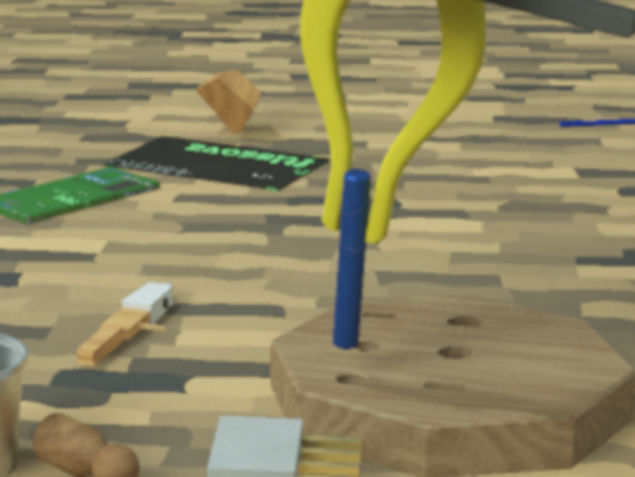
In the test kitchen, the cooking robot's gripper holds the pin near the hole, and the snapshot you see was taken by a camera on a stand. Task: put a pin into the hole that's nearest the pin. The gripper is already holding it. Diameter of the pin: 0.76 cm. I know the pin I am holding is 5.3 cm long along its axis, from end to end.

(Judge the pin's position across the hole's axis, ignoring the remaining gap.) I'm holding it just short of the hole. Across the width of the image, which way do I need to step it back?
To the right.
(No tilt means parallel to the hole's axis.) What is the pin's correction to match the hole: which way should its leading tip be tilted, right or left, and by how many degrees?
Right, 3 degrees
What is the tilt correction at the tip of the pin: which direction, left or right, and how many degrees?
Right, 3°
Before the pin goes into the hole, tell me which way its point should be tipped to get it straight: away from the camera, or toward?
Toward
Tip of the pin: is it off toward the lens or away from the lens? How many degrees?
Away from the lens, 7°
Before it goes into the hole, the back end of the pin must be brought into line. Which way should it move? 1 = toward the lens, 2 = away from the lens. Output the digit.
2
